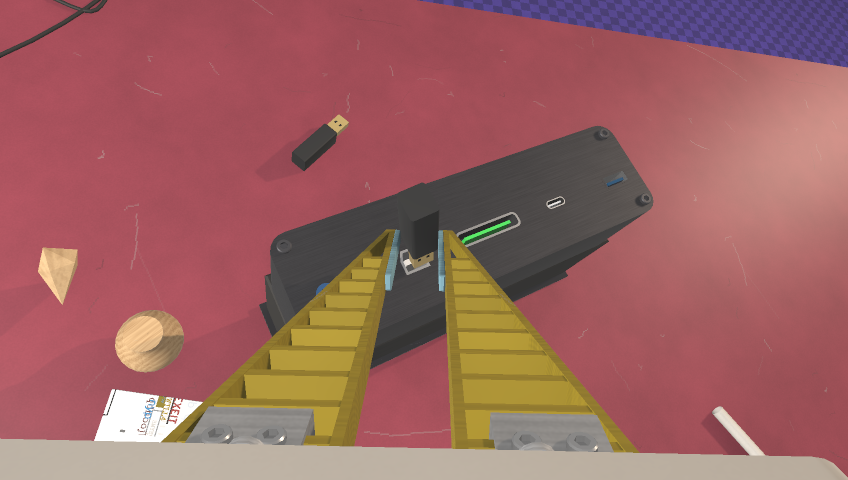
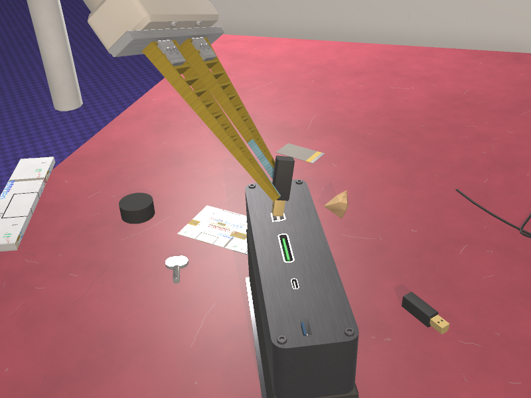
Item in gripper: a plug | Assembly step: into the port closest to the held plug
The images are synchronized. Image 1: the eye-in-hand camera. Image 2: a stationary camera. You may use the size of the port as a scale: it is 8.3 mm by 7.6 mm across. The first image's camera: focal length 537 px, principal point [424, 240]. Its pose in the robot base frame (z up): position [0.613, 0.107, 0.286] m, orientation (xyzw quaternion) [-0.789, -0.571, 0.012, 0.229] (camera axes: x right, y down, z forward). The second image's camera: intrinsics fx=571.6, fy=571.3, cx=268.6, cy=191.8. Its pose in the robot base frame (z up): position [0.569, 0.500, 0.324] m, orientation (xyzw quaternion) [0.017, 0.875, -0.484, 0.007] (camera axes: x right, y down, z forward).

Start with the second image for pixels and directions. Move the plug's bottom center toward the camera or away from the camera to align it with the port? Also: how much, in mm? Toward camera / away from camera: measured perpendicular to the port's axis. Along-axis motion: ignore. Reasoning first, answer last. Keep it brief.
The second image: bottom at [277, 214], port at [278, 217]
The first image: bottom at [419, 256], port at [413, 259]
Let g be the gap along the axis, d the offset away from the second image's camera, and s the offset to the right in the second image
s ≈ -0.6 mm
In the second image it looks 2.0 mm out along the axis: 0.82 g + 0.57 d = 2.0
In the first image it looks 2.1 mm out along the axis: 0.41 g - 0.7 d + 0.58 s = 2.1
Solving: g = 3.5 mm, d = -1.5 mm
=> away, 1.5 mm
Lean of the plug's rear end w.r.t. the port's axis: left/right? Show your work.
Bottom at [277, 214]
30 mm back along its center line: [283, 172]
If it were straight, that would be at [276, 176]
The difference has a component of 6.9 px right
At about 1.5 px/mm, that's 6.9 / 1.5 = 4.6 mm
Its rear end leans asin(4.6 / 30) = 9° that way, so its bottom points left
=> right
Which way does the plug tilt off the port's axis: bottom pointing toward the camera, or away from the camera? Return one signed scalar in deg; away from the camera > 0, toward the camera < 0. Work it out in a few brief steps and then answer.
Bottom at [277, 214]
30 mm back along its center line: [283, 172]
If it were straight, that would be at [276, 176]
The difference has a component of 4.7 px away from the camera
At about 0.76 px/mm, that's 4.7 / 0.76 = 6.2 mm
Its rear end leans asin(6.2 / 30) = 12° that way, so its bottom points toward the camera
=> -12
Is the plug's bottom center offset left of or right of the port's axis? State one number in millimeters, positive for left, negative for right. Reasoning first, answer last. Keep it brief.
Bottom at [277, 214], port at [278, 217]
Gap along the axis ≈ 3.5 mm
Pushed straight in, it lands at [277, 218]
Its miss has a component of 0.8 px left
Scale that way ≈ 1.44 px/mm
Offset = 0.8 / 1.44 = 0.6 mm
=> 0.6
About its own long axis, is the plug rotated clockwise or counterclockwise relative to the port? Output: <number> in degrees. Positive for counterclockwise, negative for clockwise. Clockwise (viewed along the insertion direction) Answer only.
-1
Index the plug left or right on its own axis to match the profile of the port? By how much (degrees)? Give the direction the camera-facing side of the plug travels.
right, 1°
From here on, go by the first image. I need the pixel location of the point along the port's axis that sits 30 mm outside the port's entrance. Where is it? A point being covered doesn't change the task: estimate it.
[433, 228]
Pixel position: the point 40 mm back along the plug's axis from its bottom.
[417, 202]
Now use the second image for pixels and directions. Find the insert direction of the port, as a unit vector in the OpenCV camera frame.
[0.03, 0.85, 0.53]
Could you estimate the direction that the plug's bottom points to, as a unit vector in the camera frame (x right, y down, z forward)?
[-0.13, 0.93, 0.34]
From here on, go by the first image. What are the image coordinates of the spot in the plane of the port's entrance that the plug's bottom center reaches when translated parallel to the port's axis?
[417, 259]
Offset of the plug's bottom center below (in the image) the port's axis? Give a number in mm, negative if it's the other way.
0.0
